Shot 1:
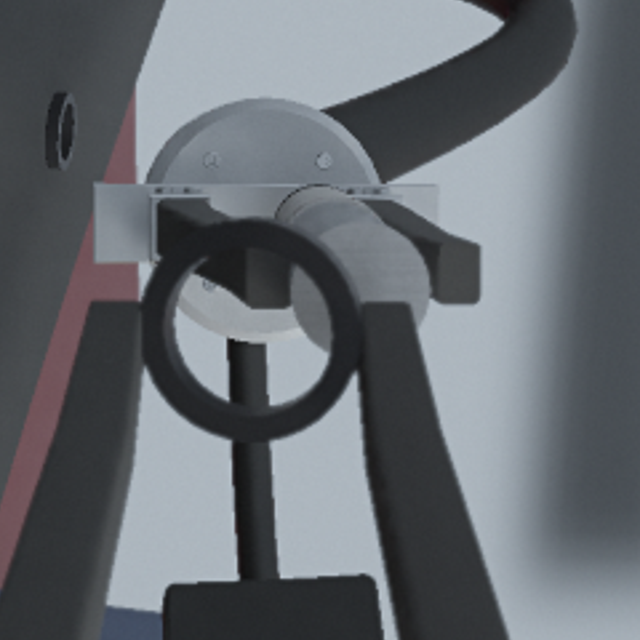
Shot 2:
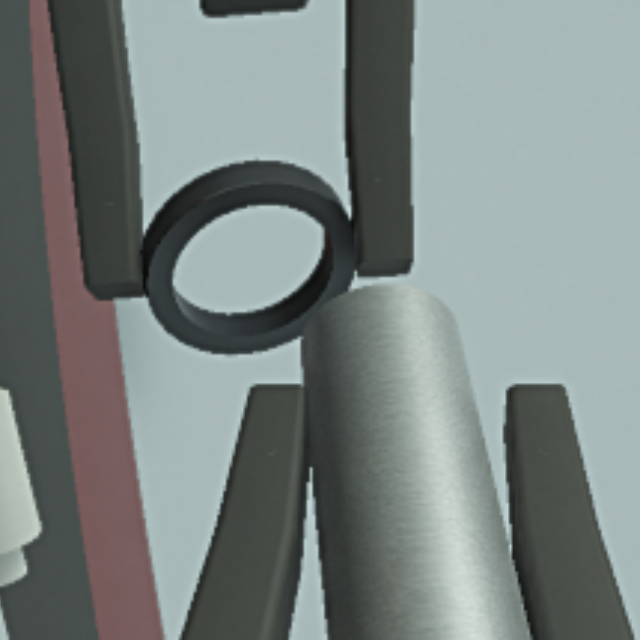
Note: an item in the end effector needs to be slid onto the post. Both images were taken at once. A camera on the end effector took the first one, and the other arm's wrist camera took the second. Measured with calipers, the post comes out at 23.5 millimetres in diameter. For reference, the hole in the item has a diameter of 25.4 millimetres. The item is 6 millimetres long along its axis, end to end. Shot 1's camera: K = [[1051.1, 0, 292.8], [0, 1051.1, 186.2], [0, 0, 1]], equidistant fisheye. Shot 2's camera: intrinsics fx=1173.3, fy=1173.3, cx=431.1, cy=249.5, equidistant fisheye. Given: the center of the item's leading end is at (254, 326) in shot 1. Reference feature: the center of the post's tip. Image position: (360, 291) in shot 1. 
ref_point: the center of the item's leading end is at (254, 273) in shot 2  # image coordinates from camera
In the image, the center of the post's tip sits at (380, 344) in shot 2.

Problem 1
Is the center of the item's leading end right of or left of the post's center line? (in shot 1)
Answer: Left

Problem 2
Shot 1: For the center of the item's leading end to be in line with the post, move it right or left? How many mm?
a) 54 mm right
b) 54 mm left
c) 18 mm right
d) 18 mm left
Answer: c

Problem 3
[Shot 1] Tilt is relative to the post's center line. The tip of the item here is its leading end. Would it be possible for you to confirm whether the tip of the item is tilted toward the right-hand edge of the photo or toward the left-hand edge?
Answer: It is tilted toward the right-hand edge.

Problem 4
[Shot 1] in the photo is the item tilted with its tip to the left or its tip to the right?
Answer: right

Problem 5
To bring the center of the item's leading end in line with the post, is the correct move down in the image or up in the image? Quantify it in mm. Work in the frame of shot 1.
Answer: Up, 3 mm
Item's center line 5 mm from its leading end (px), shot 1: (247, 332)
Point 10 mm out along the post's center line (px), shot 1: (367, 300)
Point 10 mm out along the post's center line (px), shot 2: (373, 299)
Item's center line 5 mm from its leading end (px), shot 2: (247, 254)
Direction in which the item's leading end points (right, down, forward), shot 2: [0.35, 0.60, -0.72]
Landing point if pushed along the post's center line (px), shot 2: (257, 338)
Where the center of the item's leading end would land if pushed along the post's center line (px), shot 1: (254, 311)
